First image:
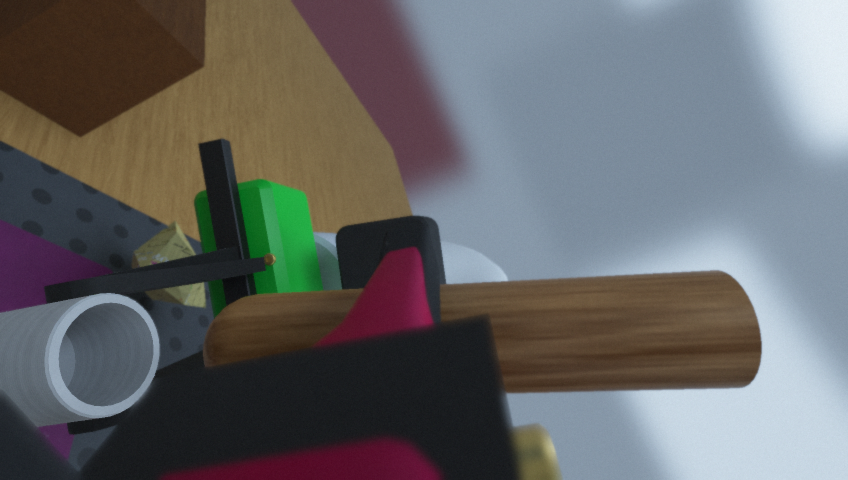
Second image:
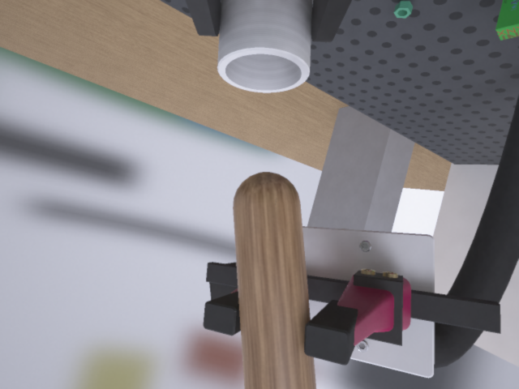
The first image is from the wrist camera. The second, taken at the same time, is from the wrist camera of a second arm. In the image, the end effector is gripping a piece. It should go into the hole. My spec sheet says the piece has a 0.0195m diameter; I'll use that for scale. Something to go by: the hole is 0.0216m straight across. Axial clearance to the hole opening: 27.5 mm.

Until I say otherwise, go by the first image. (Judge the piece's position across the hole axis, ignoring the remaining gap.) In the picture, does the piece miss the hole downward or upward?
It misses downward in the picture.
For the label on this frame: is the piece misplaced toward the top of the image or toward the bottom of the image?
Bottom
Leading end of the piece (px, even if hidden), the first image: (214,346)
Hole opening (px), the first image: (111,352)
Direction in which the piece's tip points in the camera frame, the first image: [-0.99, 0.06, 0.11]
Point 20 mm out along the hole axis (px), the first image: (194,338)
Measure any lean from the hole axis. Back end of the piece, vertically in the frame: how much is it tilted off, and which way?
6.6°, down
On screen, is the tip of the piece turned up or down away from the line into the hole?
up
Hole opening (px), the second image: (263,74)
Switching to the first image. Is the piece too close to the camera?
Yes.
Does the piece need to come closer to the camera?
No.
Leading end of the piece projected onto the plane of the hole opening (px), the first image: (94,366)
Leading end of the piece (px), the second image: (264,172)
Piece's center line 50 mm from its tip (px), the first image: (471,336)
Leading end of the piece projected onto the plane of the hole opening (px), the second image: (268,81)
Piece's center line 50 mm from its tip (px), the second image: (277,351)
